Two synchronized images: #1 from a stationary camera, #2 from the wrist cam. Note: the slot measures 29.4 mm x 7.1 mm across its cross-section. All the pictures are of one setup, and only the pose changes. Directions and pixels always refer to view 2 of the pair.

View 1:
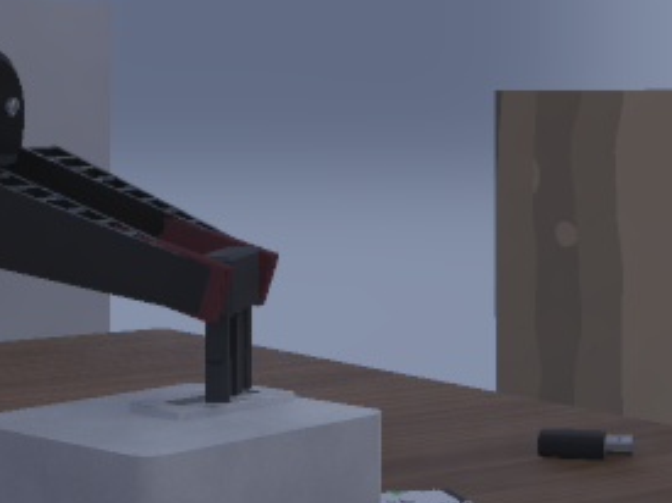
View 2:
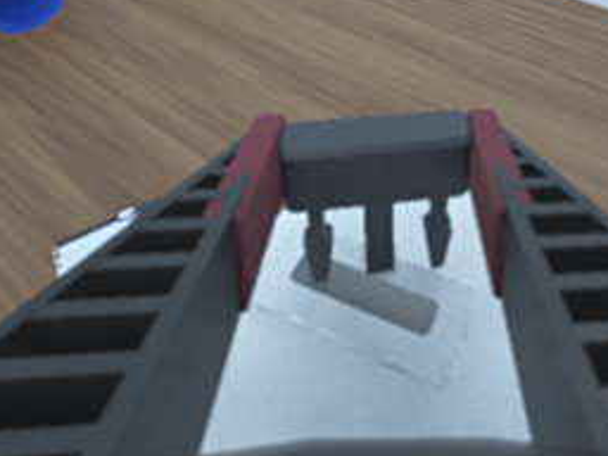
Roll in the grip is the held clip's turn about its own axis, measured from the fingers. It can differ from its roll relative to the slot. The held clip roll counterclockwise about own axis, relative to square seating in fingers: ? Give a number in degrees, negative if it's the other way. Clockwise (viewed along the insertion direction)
4.3
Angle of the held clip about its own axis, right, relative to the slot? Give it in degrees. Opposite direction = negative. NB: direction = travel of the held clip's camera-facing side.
30.1
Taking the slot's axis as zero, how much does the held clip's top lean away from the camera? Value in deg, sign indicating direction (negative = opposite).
0.0
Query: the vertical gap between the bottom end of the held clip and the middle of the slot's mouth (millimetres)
1.2

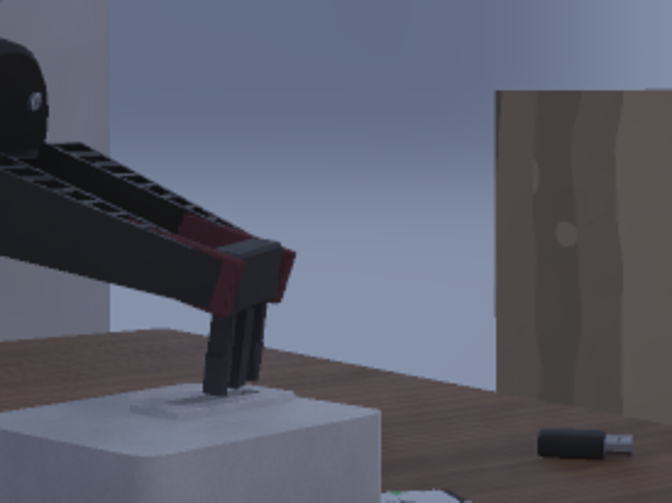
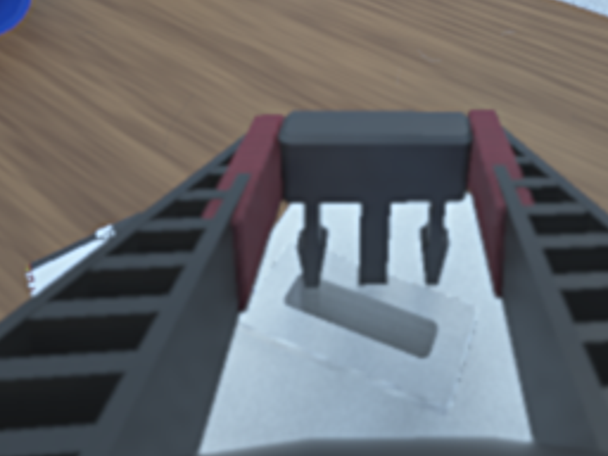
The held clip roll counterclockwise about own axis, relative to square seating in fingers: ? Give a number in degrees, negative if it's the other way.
0.2
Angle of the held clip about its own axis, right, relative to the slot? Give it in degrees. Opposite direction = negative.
23.3
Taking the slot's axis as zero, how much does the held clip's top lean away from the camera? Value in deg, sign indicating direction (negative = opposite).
7.7
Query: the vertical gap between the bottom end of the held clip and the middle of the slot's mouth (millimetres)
3.2

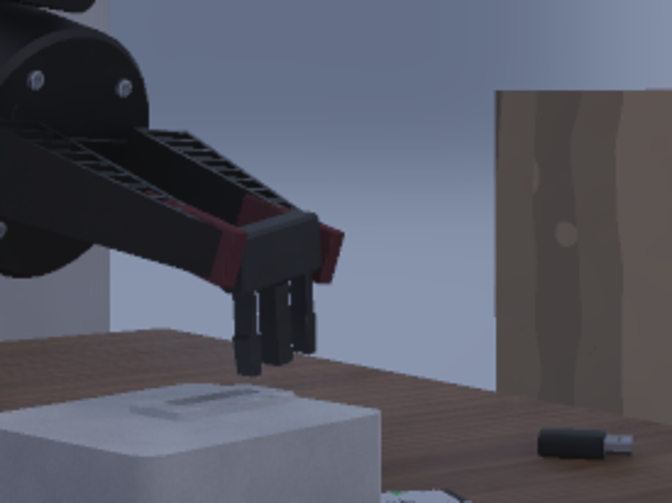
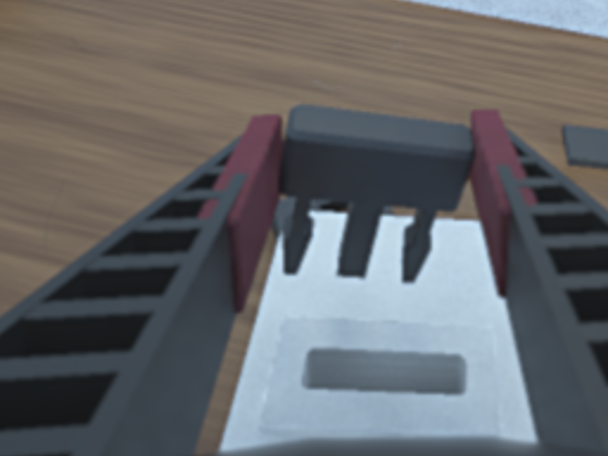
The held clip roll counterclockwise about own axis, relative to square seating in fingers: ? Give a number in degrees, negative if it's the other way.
0.3
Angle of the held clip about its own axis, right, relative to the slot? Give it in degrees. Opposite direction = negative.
4.2
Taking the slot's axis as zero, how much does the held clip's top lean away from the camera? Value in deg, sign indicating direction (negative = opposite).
2.2
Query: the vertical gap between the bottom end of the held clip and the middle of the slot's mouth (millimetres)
8.9
